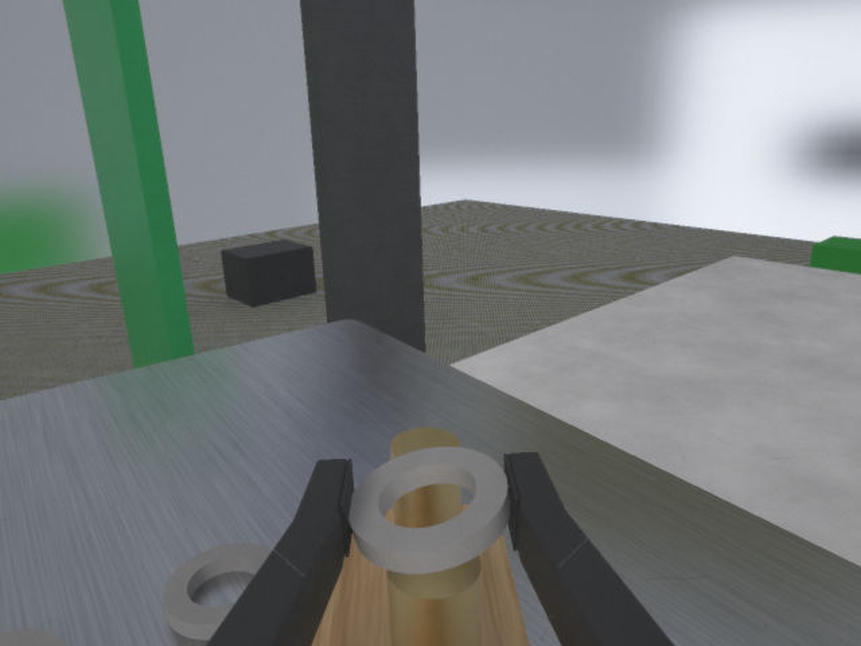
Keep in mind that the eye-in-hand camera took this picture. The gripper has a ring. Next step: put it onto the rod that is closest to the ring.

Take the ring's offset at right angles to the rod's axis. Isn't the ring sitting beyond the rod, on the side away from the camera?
Yes

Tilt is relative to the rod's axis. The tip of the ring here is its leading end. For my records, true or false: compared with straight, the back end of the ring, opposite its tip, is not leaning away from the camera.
True

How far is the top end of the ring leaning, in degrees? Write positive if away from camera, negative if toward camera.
-3°

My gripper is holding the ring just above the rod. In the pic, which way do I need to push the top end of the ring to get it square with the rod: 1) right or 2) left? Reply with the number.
1
